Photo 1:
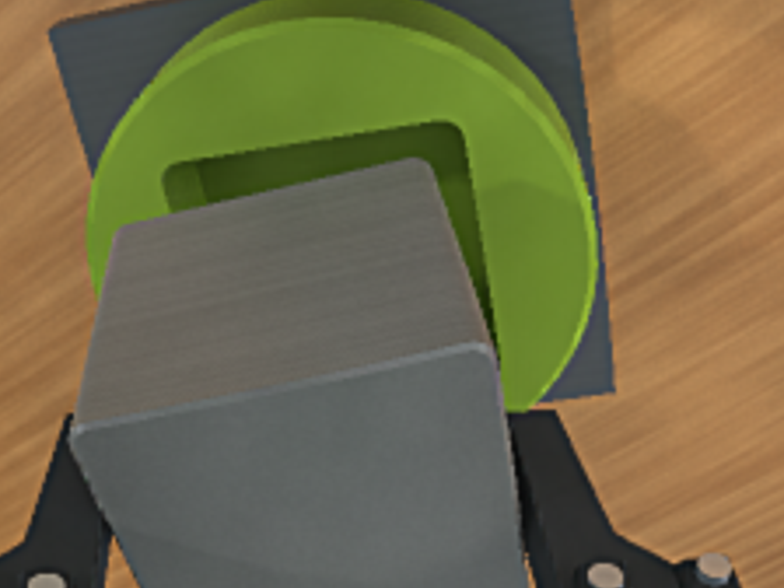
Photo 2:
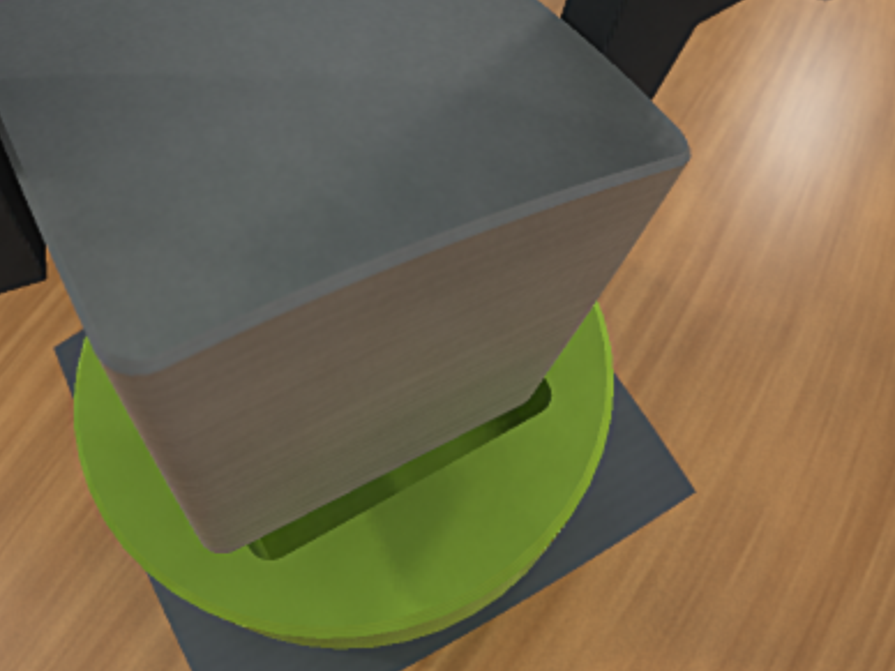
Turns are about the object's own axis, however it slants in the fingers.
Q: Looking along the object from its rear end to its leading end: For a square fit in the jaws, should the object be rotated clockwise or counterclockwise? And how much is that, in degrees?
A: clockwise, 15°

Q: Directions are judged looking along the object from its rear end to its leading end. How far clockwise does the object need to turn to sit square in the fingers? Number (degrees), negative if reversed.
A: 15
